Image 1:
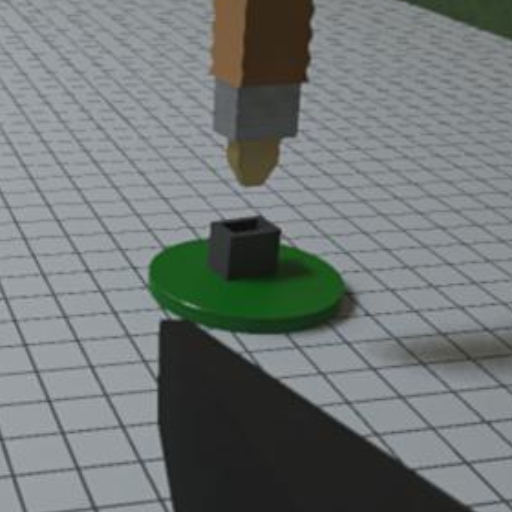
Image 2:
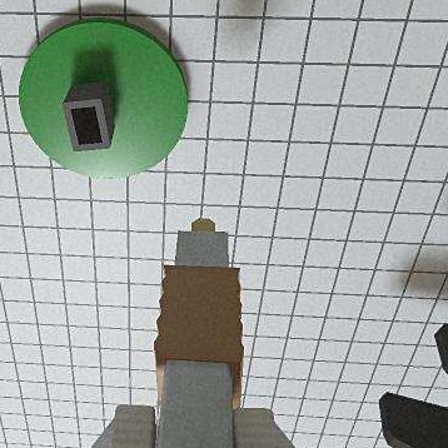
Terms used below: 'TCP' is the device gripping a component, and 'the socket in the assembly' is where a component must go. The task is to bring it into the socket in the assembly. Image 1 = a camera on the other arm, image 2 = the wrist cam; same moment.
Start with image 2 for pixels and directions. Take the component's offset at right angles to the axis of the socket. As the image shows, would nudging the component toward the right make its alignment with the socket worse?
Yes
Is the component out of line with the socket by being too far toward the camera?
No
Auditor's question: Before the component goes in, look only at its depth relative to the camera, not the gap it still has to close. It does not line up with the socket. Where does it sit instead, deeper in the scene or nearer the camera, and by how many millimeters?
Deeper in the scene, 12.0 mm
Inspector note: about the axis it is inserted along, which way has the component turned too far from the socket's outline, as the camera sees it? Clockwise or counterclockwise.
clockwise
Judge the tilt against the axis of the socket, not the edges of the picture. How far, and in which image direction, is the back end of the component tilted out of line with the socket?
3° to the left
